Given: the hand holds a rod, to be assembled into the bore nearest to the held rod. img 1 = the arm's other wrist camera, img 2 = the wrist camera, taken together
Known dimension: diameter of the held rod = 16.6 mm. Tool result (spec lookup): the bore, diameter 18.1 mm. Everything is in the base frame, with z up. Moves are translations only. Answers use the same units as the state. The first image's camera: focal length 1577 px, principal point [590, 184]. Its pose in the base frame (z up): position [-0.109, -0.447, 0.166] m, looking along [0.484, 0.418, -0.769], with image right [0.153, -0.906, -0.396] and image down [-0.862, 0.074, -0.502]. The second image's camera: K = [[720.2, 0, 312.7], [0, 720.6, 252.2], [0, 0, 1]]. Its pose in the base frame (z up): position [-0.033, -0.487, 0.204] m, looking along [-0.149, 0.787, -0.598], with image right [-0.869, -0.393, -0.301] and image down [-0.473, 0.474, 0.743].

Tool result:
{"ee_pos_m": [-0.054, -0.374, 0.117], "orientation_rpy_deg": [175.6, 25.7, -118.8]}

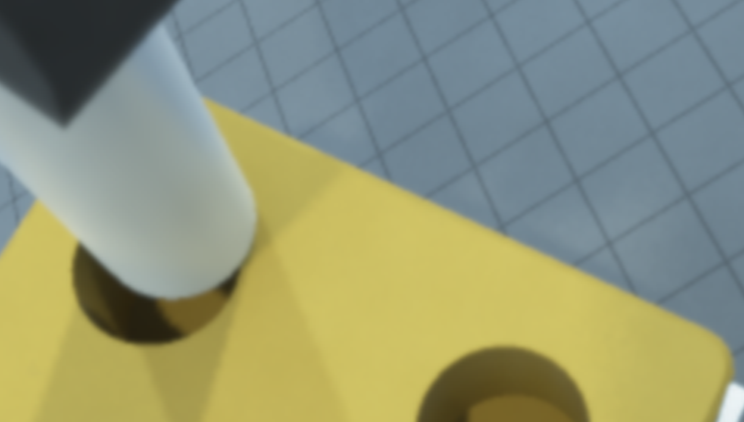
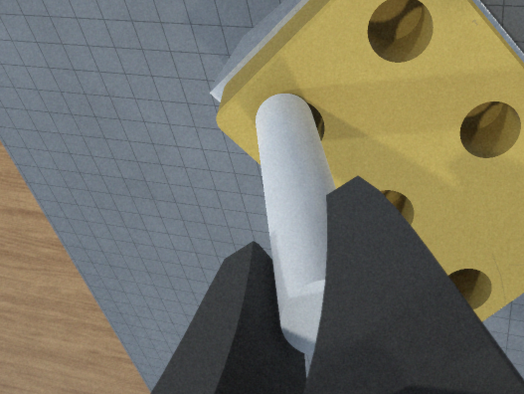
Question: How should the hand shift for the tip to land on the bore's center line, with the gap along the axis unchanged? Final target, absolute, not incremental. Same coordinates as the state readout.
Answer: [-0.058, -0.372, 0.117]

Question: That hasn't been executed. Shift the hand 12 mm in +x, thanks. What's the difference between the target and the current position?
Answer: [0.012, 0.000, 0.000]
